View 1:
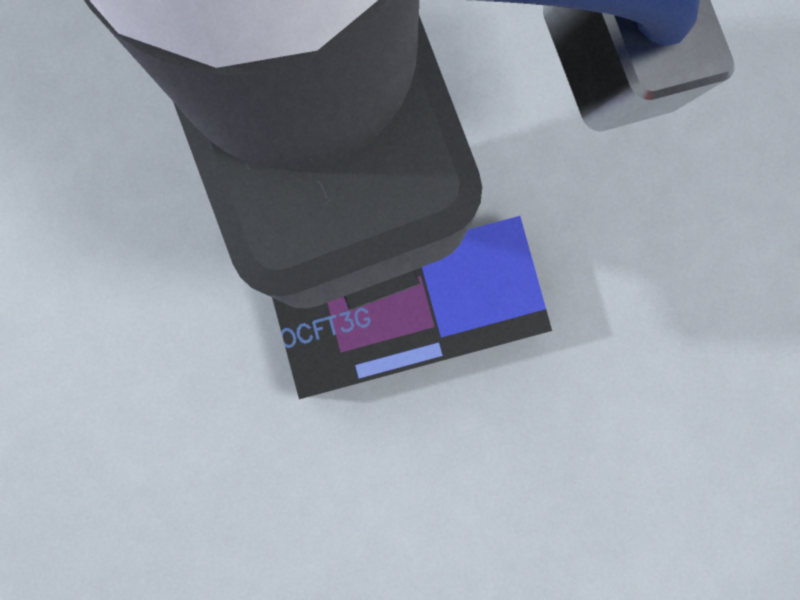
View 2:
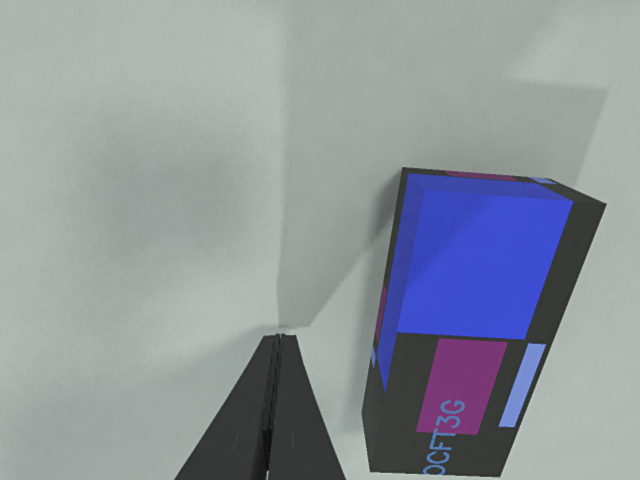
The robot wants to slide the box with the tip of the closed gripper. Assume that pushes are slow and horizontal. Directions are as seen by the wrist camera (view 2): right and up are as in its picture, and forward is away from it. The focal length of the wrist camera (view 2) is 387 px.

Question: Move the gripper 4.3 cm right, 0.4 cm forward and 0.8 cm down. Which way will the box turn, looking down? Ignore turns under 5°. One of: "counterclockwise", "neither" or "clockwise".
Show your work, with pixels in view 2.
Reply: The push goes from (281, 351) to (433, 374).
In view 2, it goes mostly right.
The center of mass is at (454, 333). Projected to the push's height, it's at (451, 328).
The push's line passes below the center of mass.
Pushing right, below the center of mass, turns it counterclockwise.
Answer: counterclockwise

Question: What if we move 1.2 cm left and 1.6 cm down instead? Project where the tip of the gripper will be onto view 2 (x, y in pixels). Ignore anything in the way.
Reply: (236, 411)

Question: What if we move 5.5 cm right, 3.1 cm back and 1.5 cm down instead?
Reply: (547, 472)

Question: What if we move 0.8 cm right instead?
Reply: (311, 351)

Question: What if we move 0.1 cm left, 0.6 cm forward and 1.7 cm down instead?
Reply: (281, 402)
